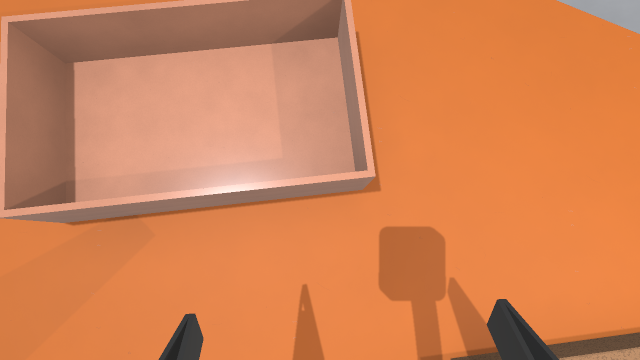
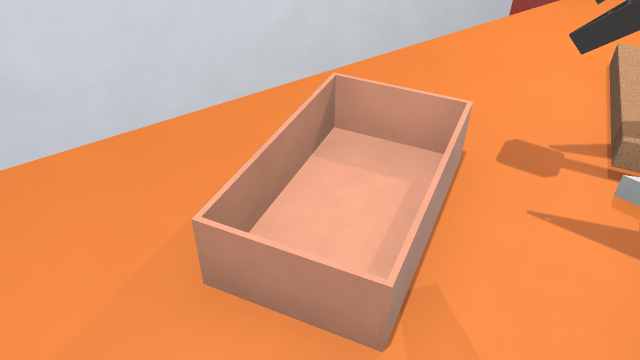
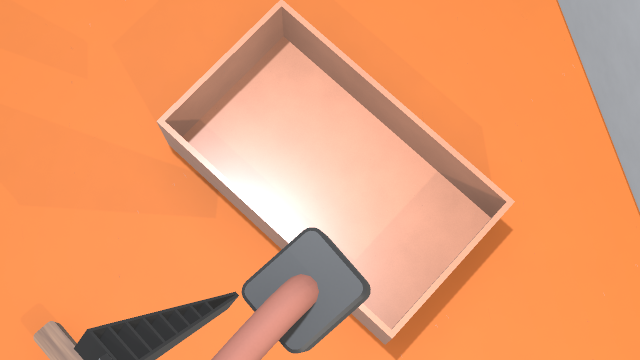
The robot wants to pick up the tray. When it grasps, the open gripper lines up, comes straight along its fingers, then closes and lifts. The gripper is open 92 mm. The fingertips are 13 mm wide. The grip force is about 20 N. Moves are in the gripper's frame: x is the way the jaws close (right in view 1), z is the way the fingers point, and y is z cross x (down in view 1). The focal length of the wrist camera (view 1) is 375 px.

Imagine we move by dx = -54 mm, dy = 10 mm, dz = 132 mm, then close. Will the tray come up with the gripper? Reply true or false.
false

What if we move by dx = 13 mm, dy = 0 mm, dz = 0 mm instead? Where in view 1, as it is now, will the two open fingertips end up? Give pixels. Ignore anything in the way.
(240, 324) and (530, 310)
